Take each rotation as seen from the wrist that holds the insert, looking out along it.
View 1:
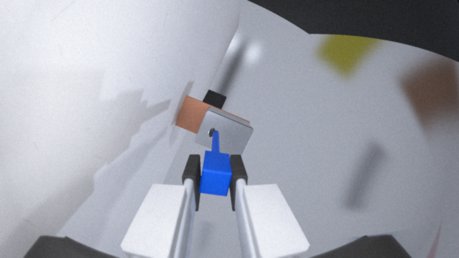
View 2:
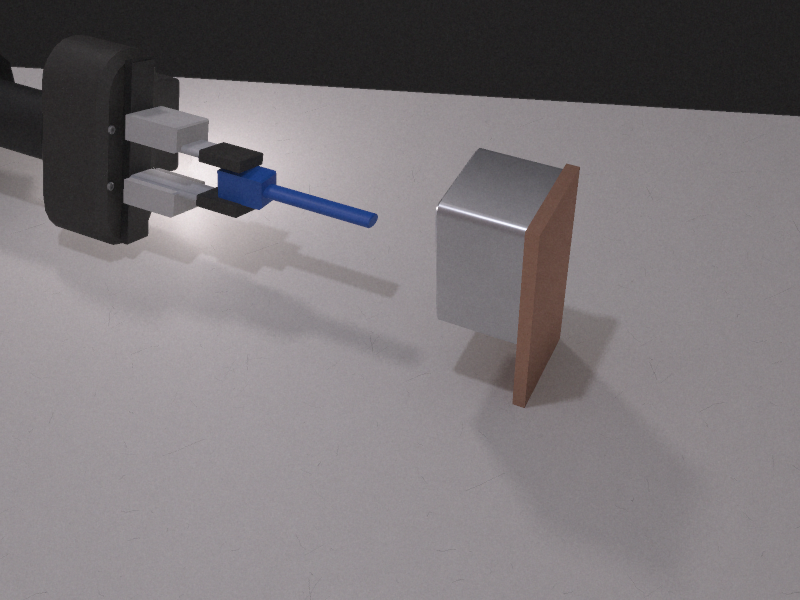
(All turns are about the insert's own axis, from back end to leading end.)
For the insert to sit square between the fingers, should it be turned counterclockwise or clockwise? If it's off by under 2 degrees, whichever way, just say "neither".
Counterclockwise
